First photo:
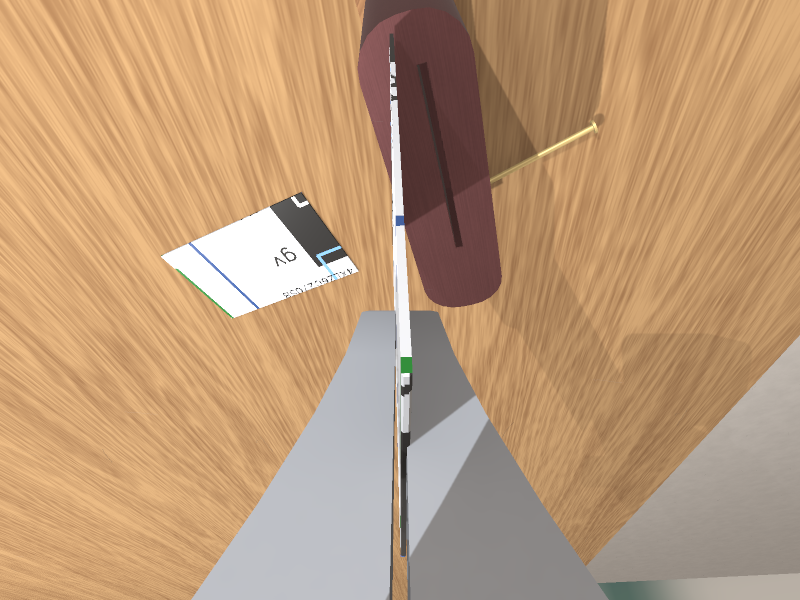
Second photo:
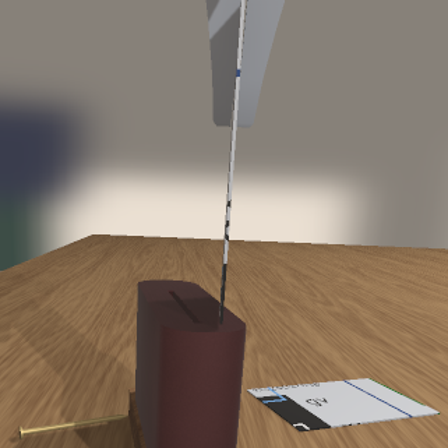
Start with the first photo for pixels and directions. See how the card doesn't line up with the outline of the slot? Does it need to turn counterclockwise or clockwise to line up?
counterclockwise

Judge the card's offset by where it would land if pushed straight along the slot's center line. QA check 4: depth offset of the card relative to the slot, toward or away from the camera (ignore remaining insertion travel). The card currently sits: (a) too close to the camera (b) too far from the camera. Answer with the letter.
a

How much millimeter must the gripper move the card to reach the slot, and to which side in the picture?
13 mm to the right
